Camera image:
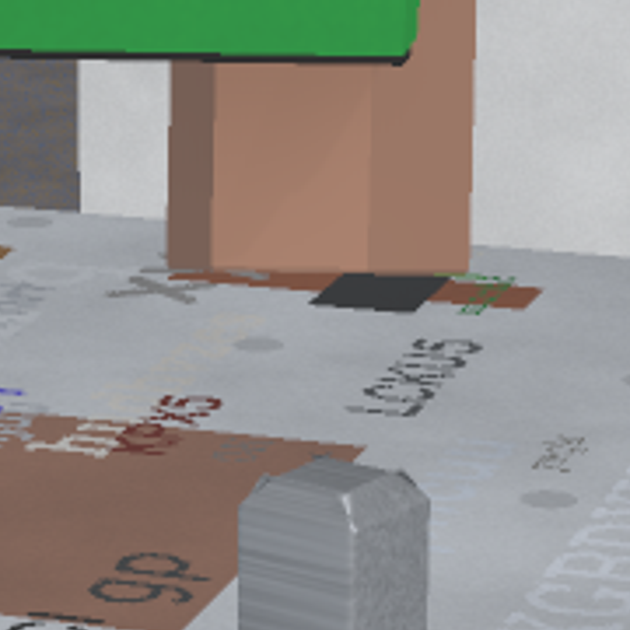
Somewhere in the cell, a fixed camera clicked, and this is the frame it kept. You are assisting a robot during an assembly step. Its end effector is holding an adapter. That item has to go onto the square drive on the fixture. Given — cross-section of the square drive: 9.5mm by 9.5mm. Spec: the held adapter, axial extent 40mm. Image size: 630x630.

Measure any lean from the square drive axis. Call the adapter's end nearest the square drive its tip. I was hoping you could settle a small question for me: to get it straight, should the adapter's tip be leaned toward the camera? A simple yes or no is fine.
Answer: No
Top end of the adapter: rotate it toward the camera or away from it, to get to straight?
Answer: Toward
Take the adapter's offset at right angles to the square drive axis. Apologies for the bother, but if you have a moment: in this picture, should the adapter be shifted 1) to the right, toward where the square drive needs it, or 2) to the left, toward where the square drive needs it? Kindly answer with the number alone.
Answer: 1
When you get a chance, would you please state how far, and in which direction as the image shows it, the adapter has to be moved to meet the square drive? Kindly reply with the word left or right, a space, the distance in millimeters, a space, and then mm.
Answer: right 1.4 mm
